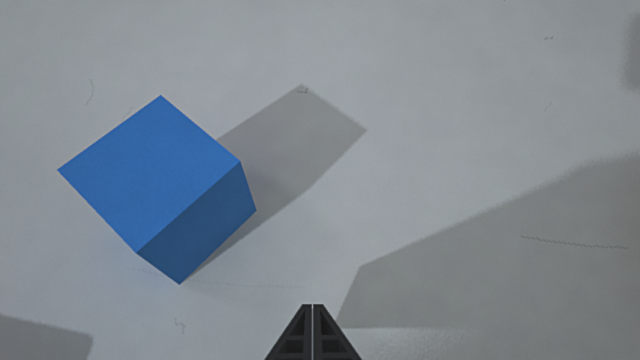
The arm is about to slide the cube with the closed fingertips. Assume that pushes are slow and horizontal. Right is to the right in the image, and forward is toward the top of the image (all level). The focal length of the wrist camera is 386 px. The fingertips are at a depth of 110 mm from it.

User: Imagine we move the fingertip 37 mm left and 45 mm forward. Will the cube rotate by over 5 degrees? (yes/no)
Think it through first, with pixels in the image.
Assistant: The push goes from (312, 327) to (206, 185).
In the image, it goes mostly up.
The center of mass is at (170, 193). Projected to the push's height, it's at (176, 201).
The push's line passes right of the center of mass.
Pushing up, right of the center of mass, turns it counterclockwise.
Answer: yes

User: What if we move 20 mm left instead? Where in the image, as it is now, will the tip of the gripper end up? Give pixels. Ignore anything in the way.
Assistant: (243, 327)

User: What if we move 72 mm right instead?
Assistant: (560, 328)
